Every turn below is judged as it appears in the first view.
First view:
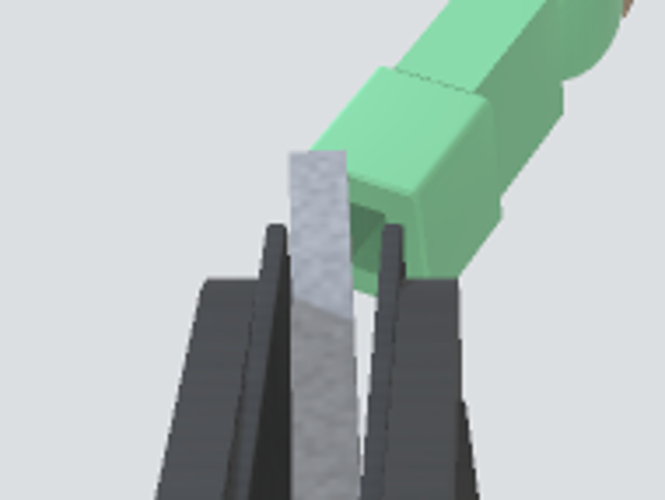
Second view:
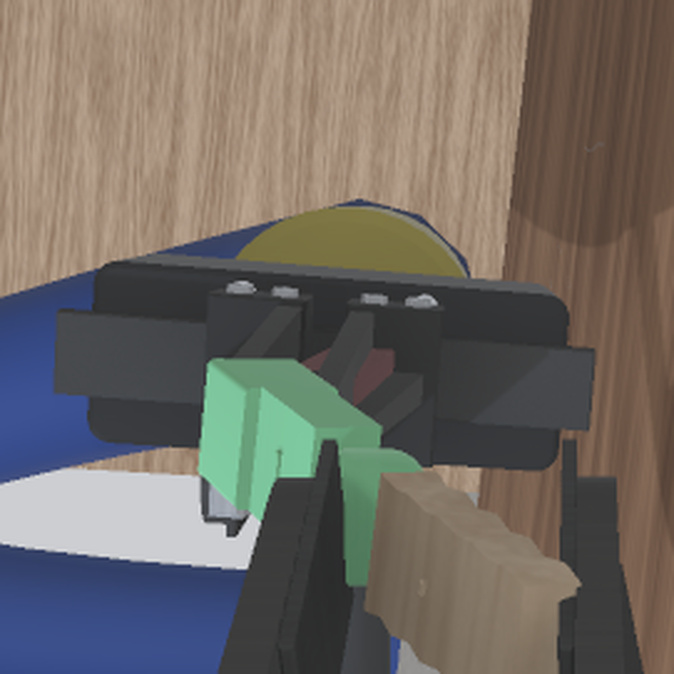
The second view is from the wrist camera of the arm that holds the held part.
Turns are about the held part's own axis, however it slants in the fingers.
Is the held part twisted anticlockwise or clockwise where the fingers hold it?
Anticlockwise
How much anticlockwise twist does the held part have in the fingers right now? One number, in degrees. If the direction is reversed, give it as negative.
10
